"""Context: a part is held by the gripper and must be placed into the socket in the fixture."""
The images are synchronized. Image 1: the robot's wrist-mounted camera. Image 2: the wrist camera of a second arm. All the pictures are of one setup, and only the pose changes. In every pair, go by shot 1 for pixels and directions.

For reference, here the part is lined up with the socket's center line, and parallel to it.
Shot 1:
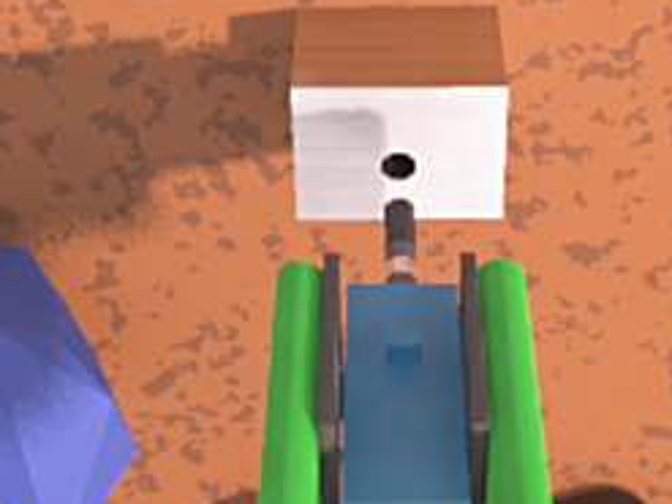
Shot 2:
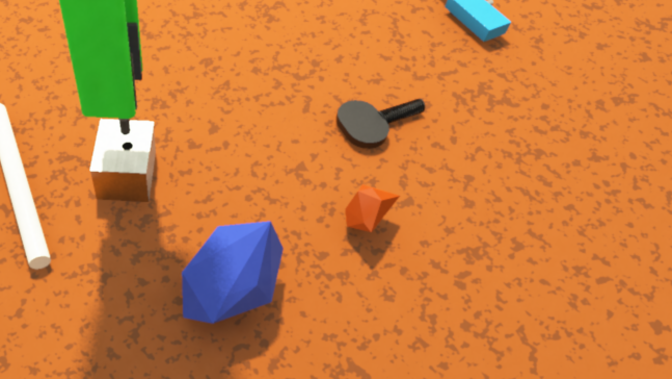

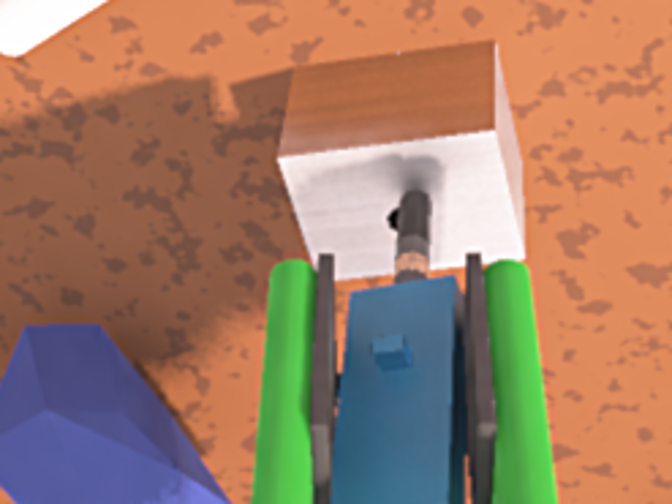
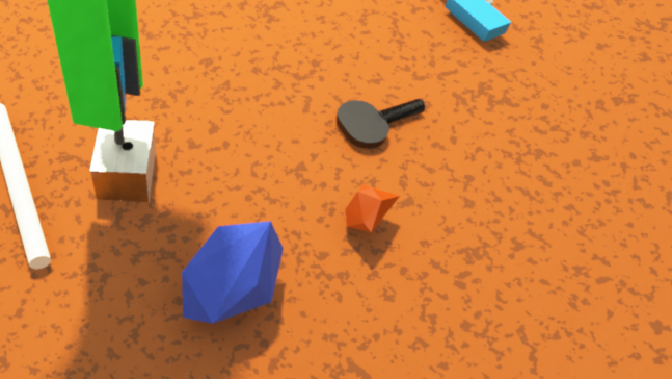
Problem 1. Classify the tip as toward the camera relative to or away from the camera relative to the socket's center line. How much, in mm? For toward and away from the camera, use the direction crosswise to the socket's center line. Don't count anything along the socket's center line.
toward, 3 mm
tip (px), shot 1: (416, 200)

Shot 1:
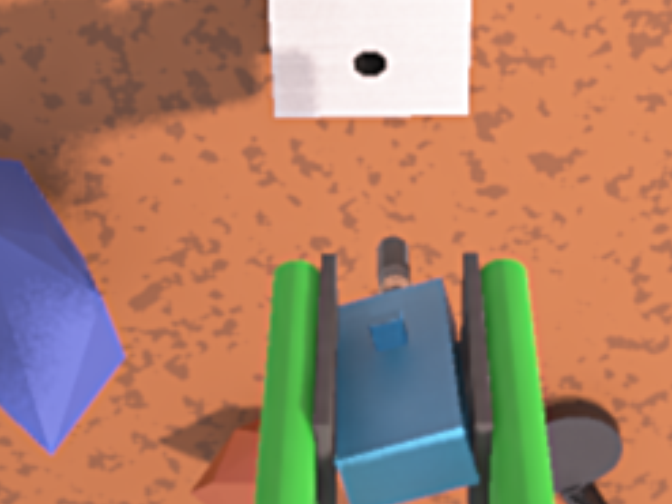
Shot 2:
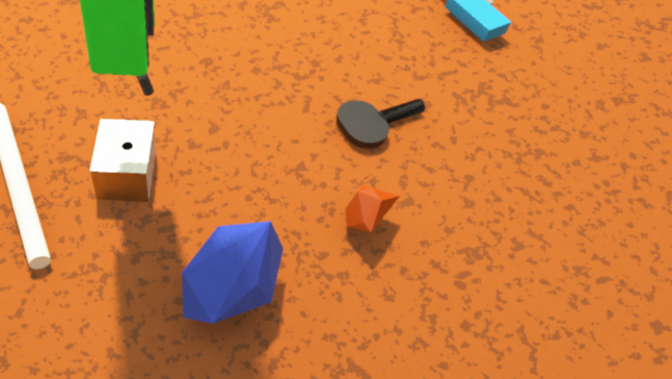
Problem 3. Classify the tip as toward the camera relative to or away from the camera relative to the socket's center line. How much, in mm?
away, 9 mm
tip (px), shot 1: (392, 249)
